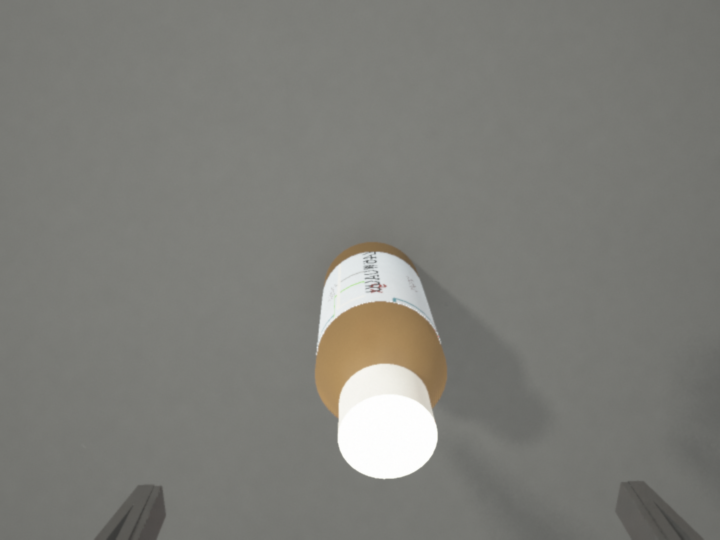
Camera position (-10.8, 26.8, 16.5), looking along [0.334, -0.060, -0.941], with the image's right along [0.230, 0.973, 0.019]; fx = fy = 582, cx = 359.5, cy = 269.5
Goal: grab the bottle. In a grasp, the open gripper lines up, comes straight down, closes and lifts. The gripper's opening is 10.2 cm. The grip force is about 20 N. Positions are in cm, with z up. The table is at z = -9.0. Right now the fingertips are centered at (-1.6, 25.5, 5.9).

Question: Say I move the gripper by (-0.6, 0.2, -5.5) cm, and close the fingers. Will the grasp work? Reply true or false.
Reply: false

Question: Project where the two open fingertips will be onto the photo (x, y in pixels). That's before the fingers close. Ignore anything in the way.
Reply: (217, 355) and (545, 354)
